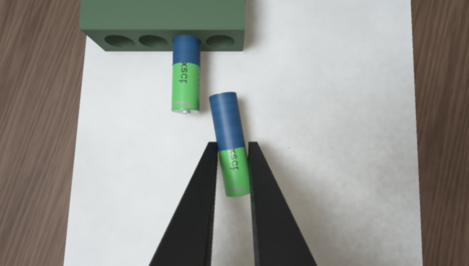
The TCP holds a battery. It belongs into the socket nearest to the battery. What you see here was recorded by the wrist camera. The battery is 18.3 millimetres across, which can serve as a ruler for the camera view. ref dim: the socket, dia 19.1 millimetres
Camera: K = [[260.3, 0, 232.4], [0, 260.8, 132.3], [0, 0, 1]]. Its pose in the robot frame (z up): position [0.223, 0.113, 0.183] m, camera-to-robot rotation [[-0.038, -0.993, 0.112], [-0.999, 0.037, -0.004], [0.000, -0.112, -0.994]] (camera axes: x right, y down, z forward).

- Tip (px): (222, 94)
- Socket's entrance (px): (220, 41)
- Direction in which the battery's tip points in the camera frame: [-0.17, -0.99, 0.03]
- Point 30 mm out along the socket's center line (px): (220, 85)
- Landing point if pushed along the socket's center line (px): (222, 41)
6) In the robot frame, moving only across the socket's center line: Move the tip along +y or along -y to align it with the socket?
+y
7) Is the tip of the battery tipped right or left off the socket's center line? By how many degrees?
Left, 10 deg
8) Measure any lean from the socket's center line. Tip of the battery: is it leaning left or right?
Left.
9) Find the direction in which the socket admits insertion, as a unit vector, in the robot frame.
[1.00, -0.04, 0.00]
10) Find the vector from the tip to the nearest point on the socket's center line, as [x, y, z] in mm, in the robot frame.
[0.1, 1.6, 0.0]
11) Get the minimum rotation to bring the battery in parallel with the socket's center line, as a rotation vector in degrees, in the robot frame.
[0, 5, -10]
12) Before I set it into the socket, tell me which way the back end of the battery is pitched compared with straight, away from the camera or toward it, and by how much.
Away from the camera by 4°
